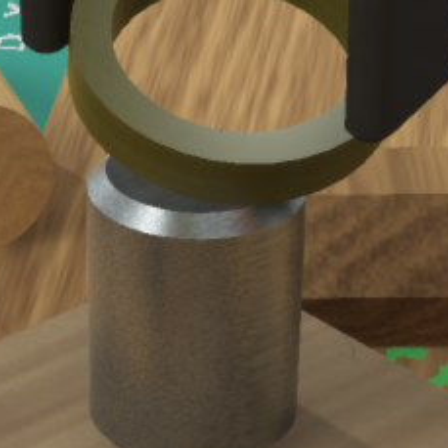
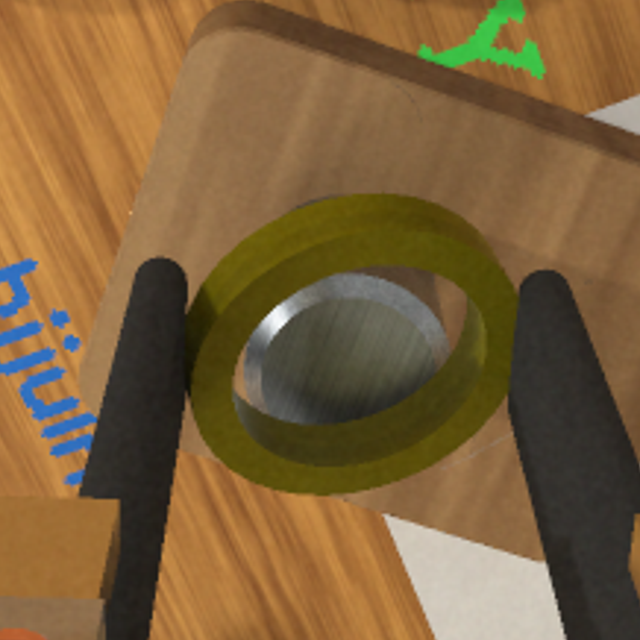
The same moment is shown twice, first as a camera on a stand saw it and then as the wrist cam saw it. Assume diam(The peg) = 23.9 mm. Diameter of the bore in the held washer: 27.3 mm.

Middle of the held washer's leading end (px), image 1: (232, 79)
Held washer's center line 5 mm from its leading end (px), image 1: (236, 46)
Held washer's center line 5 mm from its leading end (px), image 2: (357, 360)
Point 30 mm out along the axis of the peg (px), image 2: (357, 517)
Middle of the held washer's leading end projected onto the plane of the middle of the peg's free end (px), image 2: (343, 306)

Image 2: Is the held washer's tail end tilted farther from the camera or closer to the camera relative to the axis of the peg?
Farther

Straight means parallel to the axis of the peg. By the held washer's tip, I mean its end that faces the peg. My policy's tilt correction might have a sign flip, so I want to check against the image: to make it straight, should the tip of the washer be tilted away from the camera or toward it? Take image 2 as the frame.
The tip should be tilted away from the camera.
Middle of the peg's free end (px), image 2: (348, 378)

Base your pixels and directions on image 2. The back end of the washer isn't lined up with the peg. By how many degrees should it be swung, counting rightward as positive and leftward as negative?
-12°

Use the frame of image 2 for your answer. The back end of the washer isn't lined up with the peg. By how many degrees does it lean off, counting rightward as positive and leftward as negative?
+12°
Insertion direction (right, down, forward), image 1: [-0.02, 0.79, 0.62]
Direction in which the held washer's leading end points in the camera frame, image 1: [-0.09, 0.51, 0.86]

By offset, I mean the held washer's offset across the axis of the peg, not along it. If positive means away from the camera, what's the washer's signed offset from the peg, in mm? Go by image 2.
-8.9 mm

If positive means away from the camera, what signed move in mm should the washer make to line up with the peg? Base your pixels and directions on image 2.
+8.9 mm
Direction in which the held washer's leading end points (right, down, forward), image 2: [-0.25, -0.56, 0.79]
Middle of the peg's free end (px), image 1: (197, 169)
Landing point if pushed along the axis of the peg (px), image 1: (230, 135)
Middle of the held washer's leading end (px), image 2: (345, 330)

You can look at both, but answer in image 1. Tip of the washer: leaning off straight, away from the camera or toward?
Away
